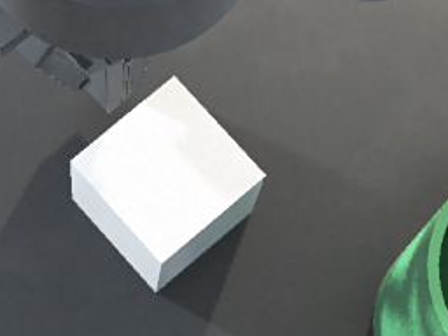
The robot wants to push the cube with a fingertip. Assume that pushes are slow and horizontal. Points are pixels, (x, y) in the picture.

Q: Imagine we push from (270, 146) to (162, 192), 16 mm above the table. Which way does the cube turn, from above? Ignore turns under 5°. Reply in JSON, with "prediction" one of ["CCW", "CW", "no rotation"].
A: {"prediction": "no rotation"}
